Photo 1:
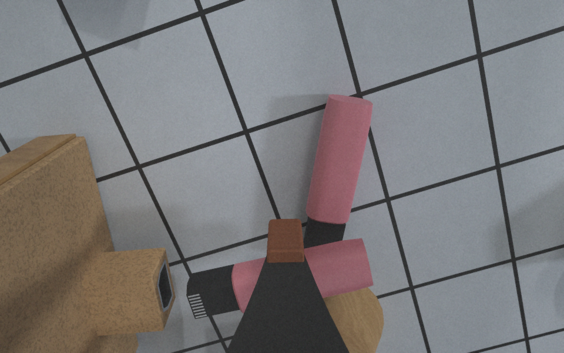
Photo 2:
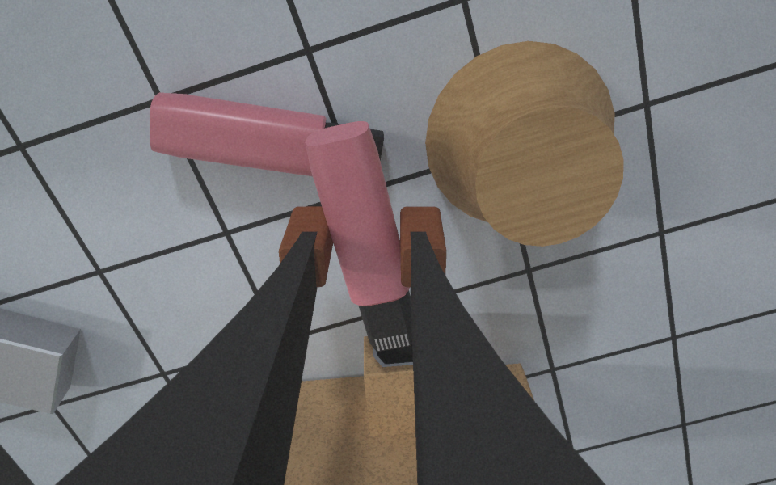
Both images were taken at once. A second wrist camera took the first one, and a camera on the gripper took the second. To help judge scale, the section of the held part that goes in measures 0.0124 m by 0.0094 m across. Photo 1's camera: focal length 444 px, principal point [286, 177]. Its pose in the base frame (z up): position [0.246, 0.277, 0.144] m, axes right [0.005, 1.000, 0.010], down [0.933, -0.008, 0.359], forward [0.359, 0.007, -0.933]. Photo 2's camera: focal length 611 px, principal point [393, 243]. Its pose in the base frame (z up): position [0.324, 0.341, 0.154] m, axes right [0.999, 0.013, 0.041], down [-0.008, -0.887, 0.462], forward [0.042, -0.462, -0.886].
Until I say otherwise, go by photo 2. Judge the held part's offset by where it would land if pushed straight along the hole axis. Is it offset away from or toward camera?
Toward

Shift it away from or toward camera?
Away

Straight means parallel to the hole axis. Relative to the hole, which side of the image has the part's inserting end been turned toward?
Right

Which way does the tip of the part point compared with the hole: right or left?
Right

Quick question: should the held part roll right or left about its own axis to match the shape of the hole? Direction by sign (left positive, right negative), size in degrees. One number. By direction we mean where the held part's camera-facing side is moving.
-2.4

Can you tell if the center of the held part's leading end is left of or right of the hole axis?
Left
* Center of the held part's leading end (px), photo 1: [193, 298]
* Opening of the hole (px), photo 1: [164, 287]
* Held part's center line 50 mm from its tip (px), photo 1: [350, 264]
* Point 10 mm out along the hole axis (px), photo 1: [194, 285]
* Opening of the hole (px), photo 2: [400, 351]
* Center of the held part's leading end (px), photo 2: [394, 337]
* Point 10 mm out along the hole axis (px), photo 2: [398, 321]
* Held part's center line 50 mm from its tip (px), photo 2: [343, 155]
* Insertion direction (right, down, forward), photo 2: [0.07, 0.88, 0.46]
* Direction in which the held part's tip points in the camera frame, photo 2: [0.22, 0.86, 0.46]
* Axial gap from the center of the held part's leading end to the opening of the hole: 11.6 mm
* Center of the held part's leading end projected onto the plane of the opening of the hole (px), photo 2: [397, 373]
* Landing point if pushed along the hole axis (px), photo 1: [156, 301]

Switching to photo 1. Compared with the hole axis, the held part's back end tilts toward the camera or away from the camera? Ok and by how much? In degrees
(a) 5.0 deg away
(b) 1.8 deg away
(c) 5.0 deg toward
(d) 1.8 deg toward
c

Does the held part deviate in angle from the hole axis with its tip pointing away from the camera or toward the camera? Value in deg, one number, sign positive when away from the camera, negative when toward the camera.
5.0
